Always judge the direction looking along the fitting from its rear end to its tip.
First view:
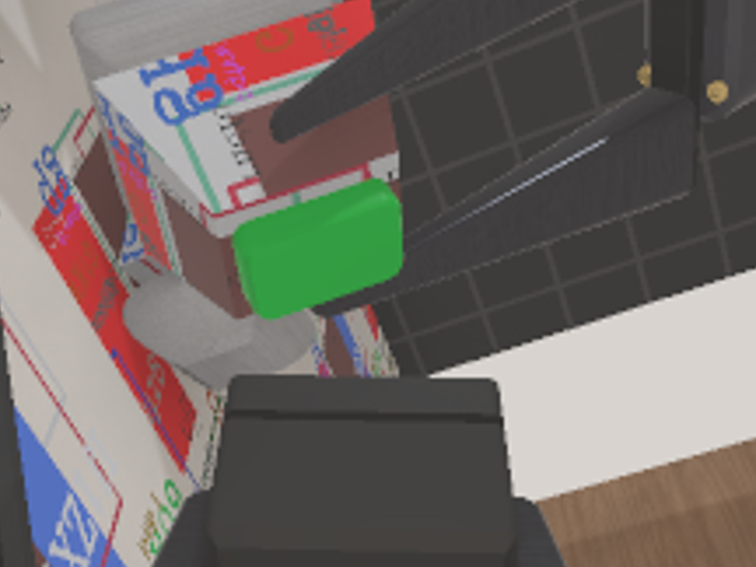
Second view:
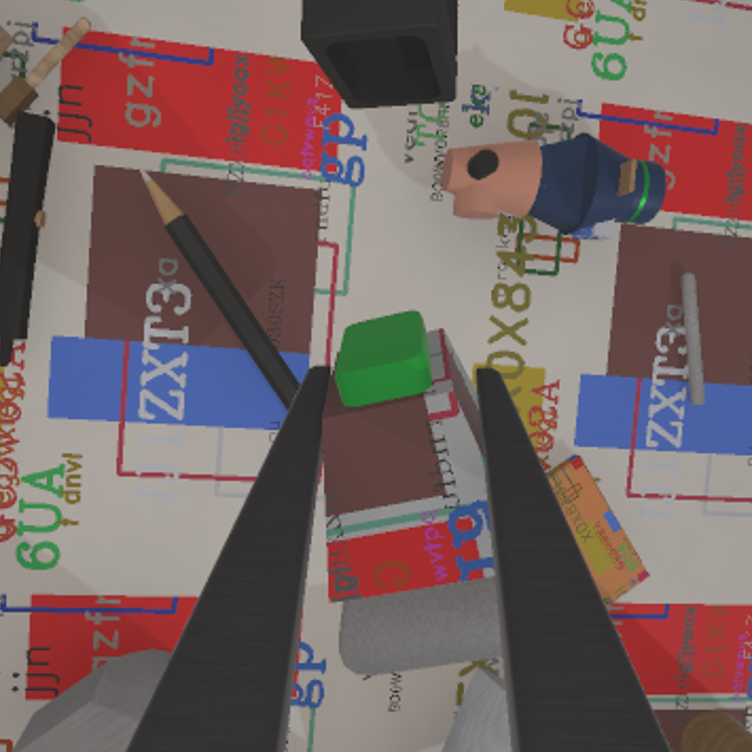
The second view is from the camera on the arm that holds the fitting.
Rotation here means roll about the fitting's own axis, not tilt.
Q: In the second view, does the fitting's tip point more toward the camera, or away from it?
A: Toward
